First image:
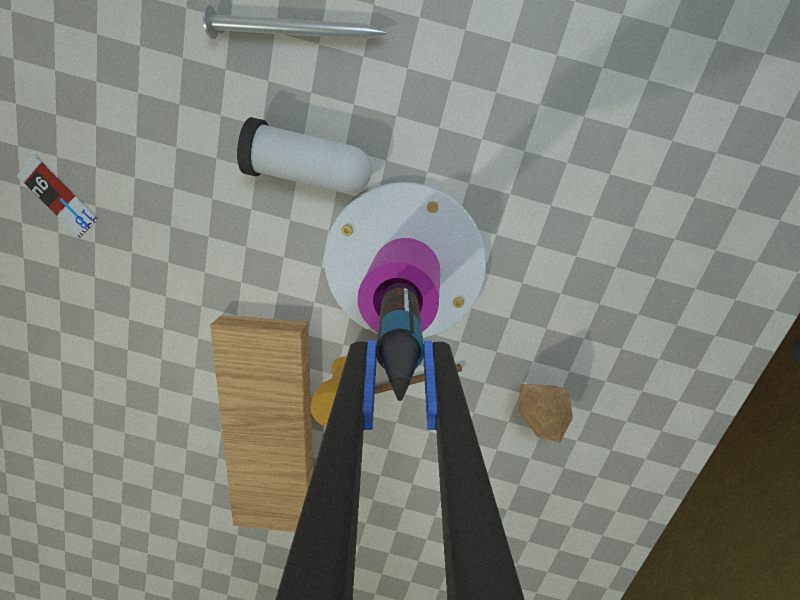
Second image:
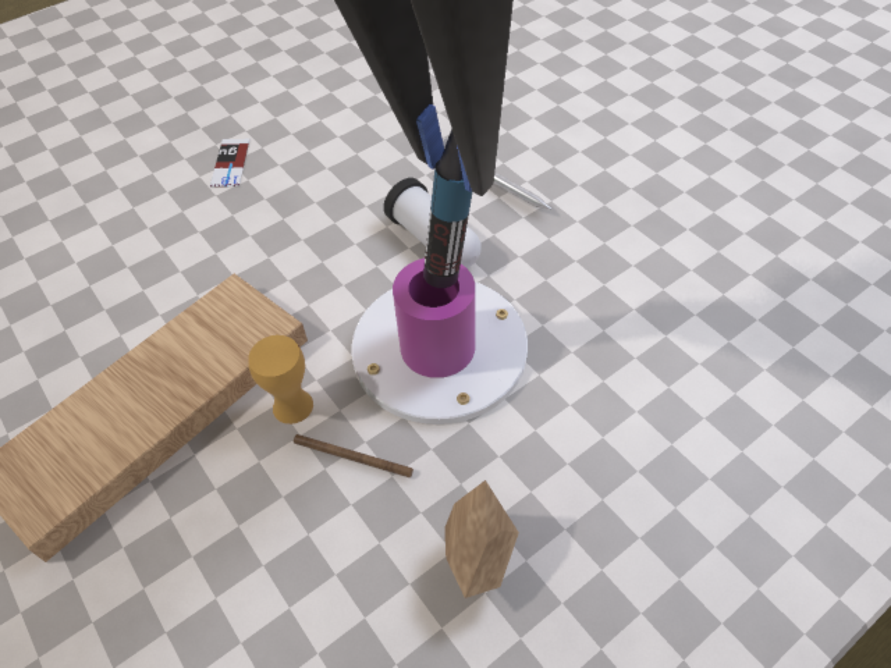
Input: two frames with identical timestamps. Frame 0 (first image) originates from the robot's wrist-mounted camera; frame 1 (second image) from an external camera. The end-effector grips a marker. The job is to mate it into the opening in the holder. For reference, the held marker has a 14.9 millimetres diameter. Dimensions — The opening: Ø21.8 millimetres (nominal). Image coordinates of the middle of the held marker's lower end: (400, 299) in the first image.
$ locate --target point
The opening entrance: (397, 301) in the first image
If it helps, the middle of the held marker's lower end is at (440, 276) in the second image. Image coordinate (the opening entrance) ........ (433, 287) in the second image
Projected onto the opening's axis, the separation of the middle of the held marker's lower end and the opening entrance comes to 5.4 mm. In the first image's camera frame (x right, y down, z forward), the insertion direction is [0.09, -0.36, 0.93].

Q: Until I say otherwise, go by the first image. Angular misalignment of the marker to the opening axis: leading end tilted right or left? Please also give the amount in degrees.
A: Left, 4 degrees
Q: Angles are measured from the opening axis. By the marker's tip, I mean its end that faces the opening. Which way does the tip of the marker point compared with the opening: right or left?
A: Left
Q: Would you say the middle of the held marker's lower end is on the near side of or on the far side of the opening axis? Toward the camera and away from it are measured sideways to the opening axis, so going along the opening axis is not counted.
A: Near side
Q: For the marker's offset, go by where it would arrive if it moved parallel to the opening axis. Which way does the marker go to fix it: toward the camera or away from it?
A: Away from the camera, 3 mm.
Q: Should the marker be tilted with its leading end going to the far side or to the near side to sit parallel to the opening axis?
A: Near side
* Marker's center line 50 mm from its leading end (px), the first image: (400, 342)
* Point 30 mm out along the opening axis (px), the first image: (389, 330)
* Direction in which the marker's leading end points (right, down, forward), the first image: [0.00, -0.28, 0.96]
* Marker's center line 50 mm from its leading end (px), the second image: (453, 184)
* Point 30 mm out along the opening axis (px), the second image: (430, 237)
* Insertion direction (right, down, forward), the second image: [0.03, 0.60, 0.80]
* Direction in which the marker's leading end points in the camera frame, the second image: [-0.10, 0.61, 0.79]
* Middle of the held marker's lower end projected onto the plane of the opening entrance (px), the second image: (441, 284)
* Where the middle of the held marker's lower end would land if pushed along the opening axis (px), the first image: (401, 295)
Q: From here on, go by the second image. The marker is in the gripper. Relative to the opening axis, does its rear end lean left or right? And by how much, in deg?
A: Right, 7 degrees
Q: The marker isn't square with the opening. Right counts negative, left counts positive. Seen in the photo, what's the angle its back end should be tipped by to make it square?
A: 7°
